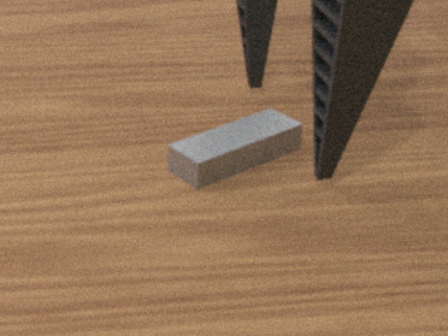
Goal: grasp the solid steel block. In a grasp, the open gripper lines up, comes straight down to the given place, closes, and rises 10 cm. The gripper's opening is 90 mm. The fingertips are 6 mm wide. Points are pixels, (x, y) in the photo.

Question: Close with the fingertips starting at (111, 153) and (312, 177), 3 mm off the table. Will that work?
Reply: Yes
